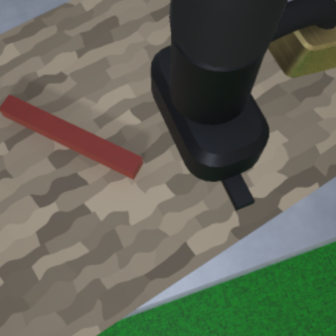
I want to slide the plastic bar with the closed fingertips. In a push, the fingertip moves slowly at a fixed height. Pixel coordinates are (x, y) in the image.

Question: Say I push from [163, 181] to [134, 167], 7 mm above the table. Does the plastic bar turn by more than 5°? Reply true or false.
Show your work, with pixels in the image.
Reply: In the image, it goes mostly left.
The center of mass is at [69, 135].
The push's line passes through the center of mass.
Pushing left, through the center of mass, slides it with almost no turn.
Answer: false
